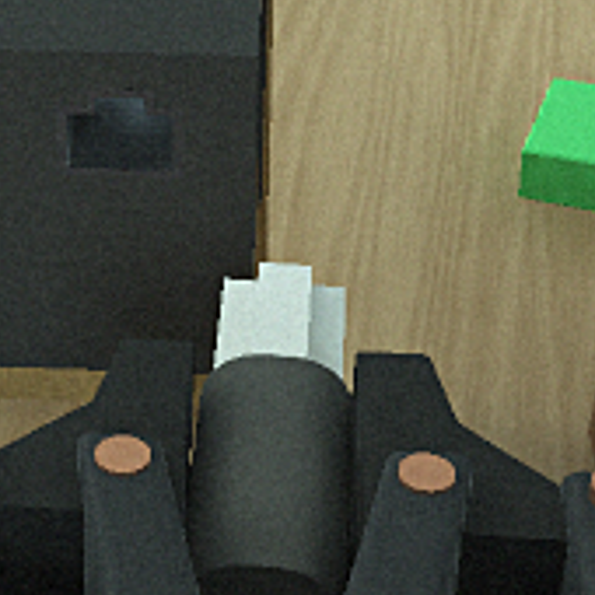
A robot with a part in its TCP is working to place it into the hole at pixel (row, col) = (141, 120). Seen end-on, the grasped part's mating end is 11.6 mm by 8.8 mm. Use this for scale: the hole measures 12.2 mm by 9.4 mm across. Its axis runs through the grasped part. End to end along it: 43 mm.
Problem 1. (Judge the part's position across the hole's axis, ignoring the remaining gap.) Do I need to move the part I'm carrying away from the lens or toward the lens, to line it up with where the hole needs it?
I need to move it away from the lens.
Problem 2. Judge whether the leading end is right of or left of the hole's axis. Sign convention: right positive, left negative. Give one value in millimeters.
18.3
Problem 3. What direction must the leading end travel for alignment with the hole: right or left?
left
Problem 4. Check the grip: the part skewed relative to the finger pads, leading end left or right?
right
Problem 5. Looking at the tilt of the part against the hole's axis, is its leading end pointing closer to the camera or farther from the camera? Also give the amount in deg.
farther, 1°
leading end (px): [283, 309]
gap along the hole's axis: 37.0 mm
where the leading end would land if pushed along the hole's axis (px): [286, 112]
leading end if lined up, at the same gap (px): [93, 340]
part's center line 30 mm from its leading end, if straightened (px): [280, 518]
